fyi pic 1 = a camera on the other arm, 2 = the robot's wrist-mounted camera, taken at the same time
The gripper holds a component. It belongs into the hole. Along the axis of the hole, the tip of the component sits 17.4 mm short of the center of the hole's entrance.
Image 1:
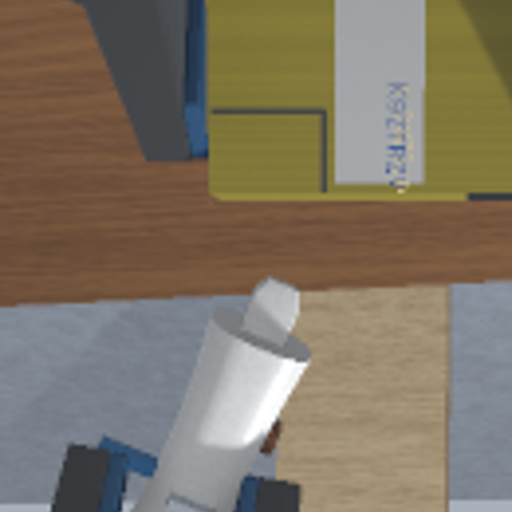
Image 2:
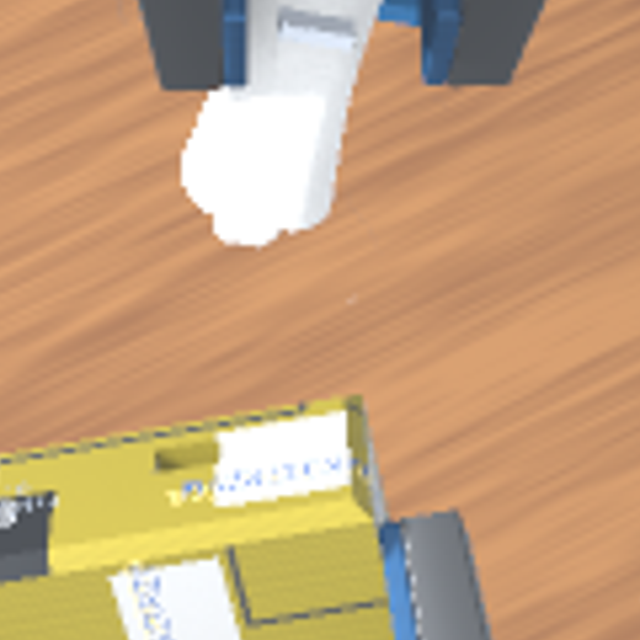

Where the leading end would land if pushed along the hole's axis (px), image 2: (276, 380)
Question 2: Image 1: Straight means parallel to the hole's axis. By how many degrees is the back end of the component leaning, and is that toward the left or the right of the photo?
23°, toward the left.
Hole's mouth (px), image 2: (187, 456)
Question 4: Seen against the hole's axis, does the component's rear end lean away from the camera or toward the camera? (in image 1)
Toward
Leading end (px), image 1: (283, 283)
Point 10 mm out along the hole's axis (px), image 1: (353, 254)
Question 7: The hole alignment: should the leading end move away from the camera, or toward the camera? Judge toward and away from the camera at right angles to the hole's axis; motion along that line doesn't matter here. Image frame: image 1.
Toward
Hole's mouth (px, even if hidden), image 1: (353, 176)
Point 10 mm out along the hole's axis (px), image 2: (164, 373)
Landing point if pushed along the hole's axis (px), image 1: (283, 155)
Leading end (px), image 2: (241, 236)
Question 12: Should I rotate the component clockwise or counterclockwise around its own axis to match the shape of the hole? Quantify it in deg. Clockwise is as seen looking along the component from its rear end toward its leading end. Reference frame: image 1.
Unclear from this view: probably between 20 degrees clockwise and 8 degrees counterclockwise. A closer look or another angle would help.
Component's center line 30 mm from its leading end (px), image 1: (193, 488)
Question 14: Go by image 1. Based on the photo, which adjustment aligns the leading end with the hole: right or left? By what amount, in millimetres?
Right, 8.8 mm
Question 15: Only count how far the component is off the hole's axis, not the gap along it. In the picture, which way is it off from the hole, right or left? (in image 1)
left
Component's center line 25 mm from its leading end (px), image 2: (300, 29)
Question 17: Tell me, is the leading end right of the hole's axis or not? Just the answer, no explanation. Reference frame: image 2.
Yes
